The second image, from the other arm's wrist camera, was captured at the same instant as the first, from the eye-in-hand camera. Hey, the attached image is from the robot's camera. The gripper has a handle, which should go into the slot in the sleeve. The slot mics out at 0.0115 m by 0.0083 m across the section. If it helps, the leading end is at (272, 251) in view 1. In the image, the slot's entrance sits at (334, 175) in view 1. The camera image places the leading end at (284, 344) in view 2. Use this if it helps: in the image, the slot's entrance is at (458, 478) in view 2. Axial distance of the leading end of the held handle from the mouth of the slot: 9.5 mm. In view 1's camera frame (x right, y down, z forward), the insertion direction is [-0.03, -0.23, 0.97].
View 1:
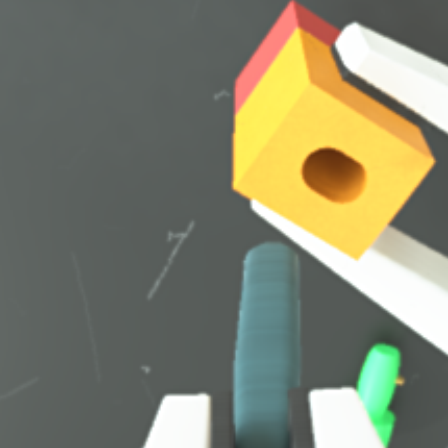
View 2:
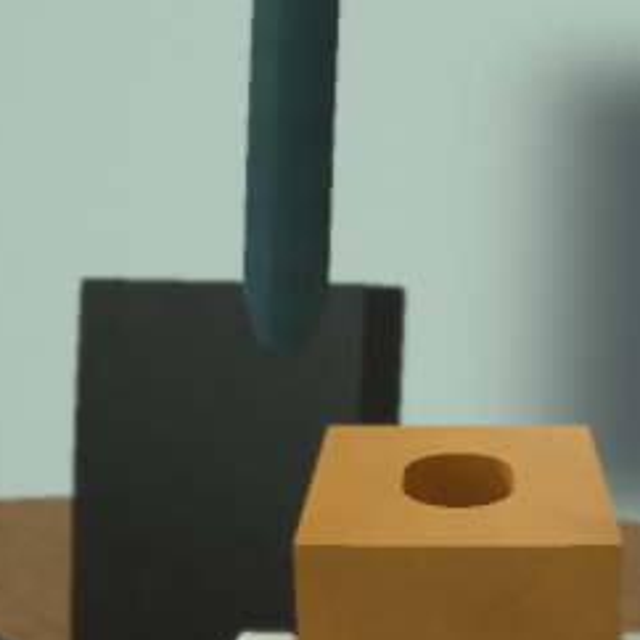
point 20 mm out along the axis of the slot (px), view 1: (346, 227)
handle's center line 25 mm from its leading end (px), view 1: (269, 320)
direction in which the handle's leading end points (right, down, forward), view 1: [0.02, -0.15, 0.99]
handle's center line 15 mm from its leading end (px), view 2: (289, 148)
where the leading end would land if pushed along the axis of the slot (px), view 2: (288, 460)
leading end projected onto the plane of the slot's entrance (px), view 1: (270, 226)

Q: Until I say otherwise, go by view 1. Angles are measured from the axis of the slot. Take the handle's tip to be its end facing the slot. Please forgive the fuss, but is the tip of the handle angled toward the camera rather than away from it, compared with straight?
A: No

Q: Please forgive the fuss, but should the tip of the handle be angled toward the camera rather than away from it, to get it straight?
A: Yes

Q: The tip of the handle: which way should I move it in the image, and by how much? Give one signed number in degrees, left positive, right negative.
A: 1.8°

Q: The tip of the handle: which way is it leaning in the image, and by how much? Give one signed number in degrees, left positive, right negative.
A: -1.8°

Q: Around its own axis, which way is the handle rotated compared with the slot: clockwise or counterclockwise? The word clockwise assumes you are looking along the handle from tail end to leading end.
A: counterclockwise

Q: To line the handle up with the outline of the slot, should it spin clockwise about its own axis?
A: yes

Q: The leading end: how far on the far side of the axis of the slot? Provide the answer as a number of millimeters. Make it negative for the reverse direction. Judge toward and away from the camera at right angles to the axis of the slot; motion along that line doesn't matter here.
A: 7.6
